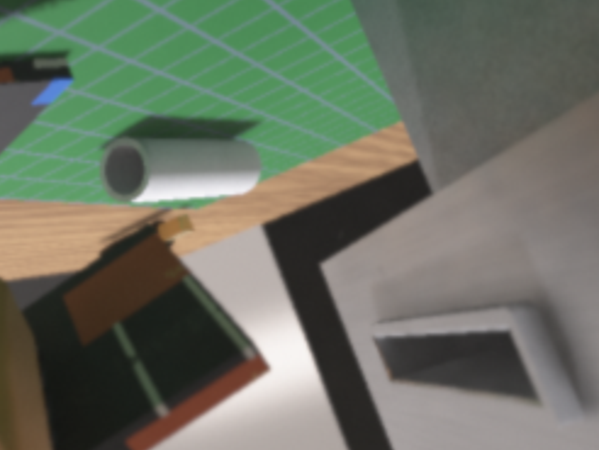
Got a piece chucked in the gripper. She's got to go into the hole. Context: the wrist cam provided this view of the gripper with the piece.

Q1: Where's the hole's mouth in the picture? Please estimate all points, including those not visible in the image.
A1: (433, 361)
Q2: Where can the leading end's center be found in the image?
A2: (198, 281)
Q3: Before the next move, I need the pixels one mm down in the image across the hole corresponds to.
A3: 9.1
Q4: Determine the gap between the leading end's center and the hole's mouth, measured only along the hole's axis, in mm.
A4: 21
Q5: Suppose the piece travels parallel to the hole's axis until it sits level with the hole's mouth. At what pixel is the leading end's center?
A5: (351, 230)
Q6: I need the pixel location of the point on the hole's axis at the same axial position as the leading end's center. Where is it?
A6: (252, 416)
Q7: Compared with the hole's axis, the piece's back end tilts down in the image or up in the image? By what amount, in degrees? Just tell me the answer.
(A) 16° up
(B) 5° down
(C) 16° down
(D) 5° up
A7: C
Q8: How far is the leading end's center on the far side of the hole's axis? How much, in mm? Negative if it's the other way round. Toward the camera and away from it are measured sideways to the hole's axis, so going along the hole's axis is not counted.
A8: 12
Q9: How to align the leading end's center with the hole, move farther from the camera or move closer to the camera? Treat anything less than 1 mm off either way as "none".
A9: Closer
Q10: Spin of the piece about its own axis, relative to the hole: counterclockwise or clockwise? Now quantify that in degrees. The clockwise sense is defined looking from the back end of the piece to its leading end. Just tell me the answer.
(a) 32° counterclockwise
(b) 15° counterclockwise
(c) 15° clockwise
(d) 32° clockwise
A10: d
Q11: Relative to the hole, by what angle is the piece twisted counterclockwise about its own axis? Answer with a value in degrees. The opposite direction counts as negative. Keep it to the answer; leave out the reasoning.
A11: -32
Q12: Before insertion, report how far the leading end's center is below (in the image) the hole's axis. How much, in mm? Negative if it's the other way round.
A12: -18
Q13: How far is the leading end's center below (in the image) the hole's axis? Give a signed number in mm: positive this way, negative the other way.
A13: -18
